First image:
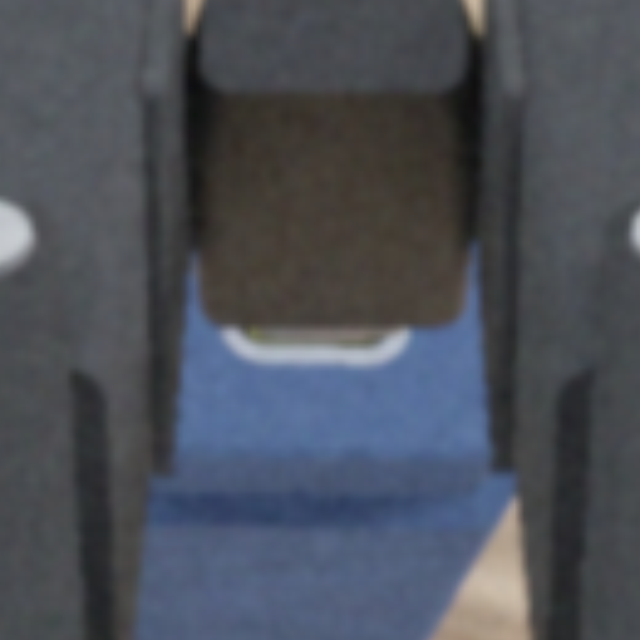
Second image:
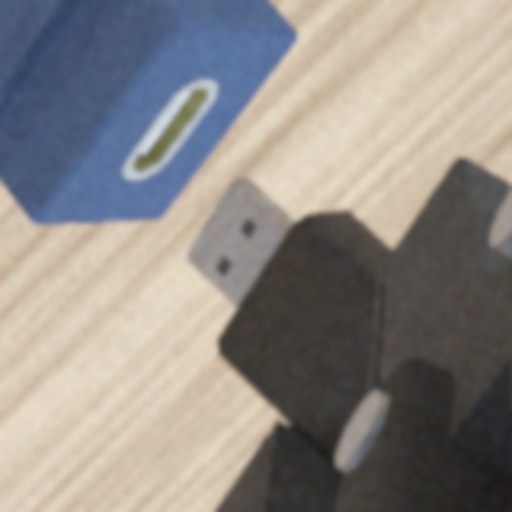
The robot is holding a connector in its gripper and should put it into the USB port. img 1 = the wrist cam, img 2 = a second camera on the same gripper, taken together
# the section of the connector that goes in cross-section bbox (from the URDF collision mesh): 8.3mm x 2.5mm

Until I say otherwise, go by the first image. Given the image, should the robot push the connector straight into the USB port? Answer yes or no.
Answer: No. Tilt the connector's rear end 6.5° right and 2.1° towards the camera, pivoting on its tip. Move the connector 0.9 mm left and 2.8 mm away from the camera. Then slide it straight in.
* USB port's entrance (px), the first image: [315, 320]
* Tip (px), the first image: [333, 318]
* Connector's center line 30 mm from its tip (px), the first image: [333, 61]
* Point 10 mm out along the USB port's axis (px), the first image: [333, 261]
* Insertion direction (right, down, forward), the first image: [-0.13, 0.46, 0.88]
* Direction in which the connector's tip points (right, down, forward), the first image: [-0.03, 0.52, 0.85]
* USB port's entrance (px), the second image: [170, 130]
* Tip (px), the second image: [216, 217]
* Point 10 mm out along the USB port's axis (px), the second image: [244, 221]
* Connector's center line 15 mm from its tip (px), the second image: [354, 348]
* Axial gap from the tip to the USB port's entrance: 9.5 mm
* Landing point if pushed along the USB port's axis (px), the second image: [144, 130]
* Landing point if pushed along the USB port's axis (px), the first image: [316, 371]
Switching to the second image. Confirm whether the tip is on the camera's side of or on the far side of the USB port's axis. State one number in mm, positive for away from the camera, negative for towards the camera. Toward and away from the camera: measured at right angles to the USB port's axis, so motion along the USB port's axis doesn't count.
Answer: -2.6
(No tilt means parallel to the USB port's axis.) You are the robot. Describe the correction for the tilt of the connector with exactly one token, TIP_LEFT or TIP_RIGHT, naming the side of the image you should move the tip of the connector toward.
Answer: TIP_RIGHT
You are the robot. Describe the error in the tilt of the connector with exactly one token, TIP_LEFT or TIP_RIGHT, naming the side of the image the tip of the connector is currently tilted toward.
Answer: TIP_LEFT
